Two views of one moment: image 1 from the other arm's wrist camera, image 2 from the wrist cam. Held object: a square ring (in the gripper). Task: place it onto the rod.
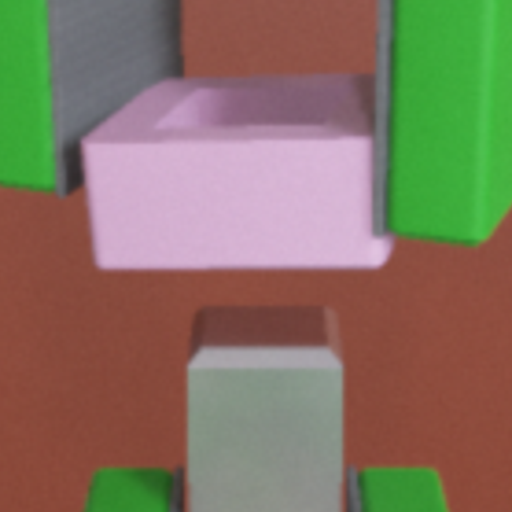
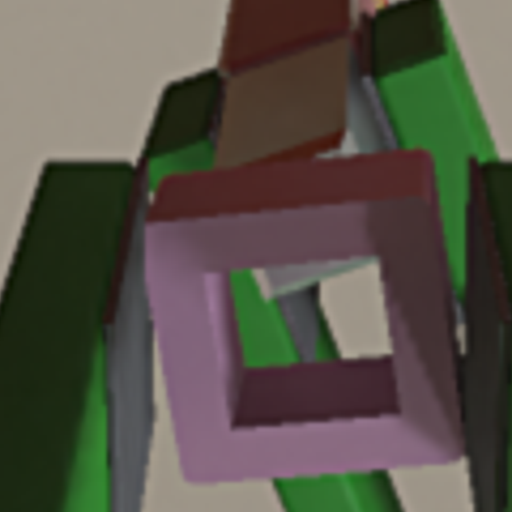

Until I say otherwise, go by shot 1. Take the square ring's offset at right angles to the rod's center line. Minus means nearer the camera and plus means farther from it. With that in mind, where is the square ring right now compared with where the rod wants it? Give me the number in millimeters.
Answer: -1.8 mm

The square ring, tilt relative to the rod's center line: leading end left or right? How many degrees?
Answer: 4° right

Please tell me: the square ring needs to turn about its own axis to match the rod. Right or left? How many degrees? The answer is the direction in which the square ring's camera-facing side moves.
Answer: 12° right

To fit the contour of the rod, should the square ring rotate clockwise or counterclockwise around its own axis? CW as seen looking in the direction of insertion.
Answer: counterclockwise

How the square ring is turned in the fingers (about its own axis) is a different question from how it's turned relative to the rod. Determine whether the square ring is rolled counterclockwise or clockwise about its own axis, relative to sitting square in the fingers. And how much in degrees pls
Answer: 9° counterclockwise

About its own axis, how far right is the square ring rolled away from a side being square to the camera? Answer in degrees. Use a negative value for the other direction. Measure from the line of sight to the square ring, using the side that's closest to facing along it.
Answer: -14

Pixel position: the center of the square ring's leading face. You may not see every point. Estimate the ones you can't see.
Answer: (266, 225)

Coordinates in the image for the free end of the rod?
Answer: (265, 326)

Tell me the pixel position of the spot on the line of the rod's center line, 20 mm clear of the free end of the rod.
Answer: (265, 69)

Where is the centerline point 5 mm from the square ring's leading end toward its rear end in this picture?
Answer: (261, 160)

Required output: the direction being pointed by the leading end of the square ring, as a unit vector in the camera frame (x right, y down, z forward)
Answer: [0.08, 0.95, 0.31]

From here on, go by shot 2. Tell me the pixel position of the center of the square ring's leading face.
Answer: (313, 286)

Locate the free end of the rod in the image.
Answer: (306, 220)

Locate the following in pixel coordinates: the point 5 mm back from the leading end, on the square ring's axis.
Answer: (307, 317)

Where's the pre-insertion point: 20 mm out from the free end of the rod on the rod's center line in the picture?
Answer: (301, 335)

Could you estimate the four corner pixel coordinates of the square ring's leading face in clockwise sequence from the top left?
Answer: (156, 173), (432, 144), (468, 397), (201, 421)

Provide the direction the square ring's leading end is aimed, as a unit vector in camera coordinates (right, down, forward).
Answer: [0.10, -0.27, 0.96]

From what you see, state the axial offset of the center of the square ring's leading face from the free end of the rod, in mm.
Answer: 8.7

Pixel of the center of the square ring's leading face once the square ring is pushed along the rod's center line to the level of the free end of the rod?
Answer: (315, 239)

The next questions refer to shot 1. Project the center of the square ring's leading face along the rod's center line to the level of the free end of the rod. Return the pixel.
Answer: (266, 334)
